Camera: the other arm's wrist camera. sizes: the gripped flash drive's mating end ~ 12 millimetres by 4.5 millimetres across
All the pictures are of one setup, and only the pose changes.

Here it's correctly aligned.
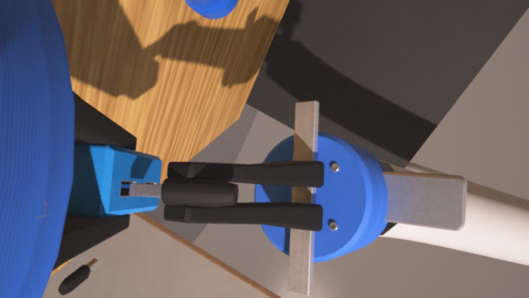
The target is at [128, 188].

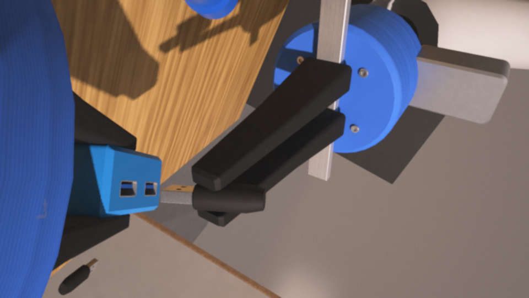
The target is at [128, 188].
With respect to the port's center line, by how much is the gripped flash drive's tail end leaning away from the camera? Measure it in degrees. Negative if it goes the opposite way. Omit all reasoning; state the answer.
-0.6
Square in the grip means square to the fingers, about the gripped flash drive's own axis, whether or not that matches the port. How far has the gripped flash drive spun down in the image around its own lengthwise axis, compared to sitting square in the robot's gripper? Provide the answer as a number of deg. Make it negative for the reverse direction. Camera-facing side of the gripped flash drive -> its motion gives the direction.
-29.8
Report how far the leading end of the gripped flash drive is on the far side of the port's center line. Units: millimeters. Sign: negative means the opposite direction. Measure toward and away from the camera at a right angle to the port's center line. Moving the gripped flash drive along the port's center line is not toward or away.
3.6
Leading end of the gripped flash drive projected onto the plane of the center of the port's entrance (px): [132, 191]
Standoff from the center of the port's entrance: 13.1 mm

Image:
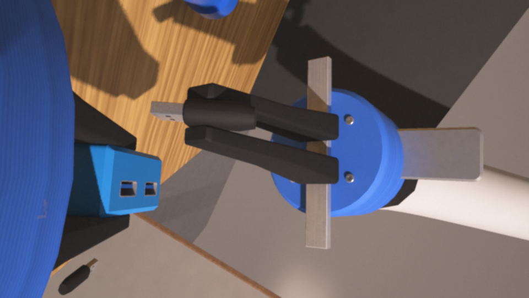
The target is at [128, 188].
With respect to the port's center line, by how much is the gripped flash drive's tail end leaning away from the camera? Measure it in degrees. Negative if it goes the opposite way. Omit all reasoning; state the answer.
1.8
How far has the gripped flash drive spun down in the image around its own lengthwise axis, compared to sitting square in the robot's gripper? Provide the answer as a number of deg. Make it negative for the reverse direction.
0.1
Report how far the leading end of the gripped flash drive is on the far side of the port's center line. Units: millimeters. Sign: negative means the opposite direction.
0.8
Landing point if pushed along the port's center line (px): [133, 110]
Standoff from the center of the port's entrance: 8.6 mm

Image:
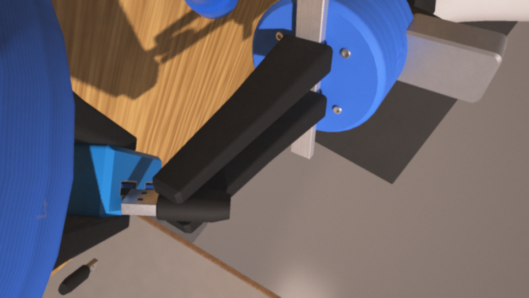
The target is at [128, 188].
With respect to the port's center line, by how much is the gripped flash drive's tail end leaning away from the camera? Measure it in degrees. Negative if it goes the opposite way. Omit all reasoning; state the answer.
9.8
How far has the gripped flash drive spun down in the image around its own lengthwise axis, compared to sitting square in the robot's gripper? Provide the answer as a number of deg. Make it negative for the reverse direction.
-25.6
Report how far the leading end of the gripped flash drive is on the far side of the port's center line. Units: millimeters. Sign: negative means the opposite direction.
-3.6
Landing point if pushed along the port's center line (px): [122, 200]
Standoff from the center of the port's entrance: 1.2 mm
